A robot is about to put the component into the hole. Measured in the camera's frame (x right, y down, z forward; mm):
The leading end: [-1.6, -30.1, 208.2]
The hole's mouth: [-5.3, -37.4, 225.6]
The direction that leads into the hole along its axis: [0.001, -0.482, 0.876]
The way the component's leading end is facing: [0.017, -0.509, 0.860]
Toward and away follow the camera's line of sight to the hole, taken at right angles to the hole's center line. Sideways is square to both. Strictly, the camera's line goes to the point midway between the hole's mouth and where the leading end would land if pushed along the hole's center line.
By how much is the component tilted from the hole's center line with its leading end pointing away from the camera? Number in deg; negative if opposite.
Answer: -1.8
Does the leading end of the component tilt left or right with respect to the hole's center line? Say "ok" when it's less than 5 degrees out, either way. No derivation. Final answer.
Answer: ok
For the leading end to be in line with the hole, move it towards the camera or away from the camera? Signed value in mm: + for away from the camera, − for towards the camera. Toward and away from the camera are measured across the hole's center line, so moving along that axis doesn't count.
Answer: 2
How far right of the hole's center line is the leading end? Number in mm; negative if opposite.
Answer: 4
